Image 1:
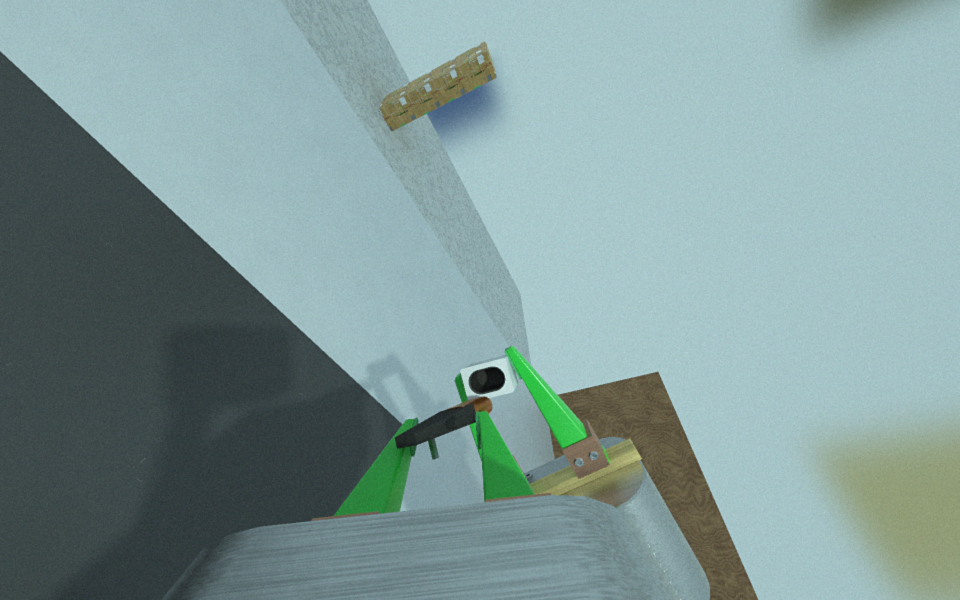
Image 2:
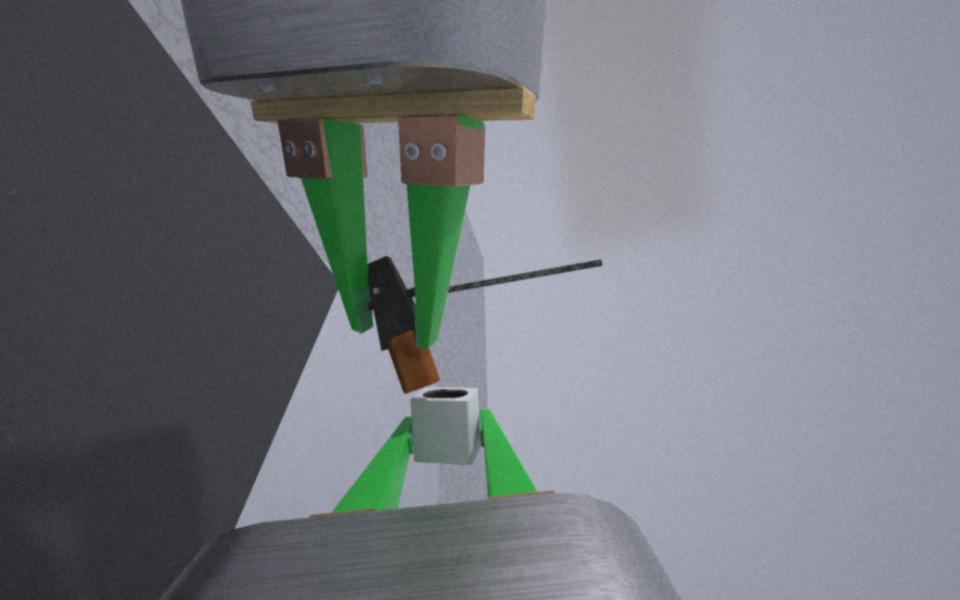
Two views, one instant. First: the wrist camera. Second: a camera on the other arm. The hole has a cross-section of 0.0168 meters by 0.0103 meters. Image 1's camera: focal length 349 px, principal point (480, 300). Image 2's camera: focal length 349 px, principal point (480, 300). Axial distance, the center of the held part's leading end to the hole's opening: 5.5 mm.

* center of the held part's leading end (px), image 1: (479, 406)
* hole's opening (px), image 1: (486, 380)
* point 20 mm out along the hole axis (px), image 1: (478, 387)
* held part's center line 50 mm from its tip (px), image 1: (406, 440)
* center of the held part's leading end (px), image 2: (422, 387)
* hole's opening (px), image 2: (445, 393)
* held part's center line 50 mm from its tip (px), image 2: (378, 262)
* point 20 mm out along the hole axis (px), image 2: (442, 343)
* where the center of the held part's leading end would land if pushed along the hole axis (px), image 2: (423, 401)
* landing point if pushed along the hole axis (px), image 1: (481, 403)
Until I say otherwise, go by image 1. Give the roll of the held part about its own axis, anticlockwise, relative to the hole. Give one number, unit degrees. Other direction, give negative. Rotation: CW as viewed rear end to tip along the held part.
2
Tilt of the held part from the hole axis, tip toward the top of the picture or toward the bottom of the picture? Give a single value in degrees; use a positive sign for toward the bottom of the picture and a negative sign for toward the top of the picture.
-2
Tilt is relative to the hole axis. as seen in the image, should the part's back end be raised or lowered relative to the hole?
it should be raised.
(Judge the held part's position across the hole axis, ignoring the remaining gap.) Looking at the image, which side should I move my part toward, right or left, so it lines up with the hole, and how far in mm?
Right, 2.5 mm
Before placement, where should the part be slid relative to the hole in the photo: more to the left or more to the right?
It should be slid more to the right.
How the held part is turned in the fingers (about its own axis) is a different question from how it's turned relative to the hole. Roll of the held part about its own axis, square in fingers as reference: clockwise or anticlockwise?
anticlockwise
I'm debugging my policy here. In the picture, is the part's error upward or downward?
Downward
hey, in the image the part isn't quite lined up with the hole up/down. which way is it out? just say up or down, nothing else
down
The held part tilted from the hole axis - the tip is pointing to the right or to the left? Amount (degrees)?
right, 19 degrees
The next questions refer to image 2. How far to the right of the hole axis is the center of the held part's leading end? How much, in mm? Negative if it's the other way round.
-8.5
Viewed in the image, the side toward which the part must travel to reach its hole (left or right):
Right
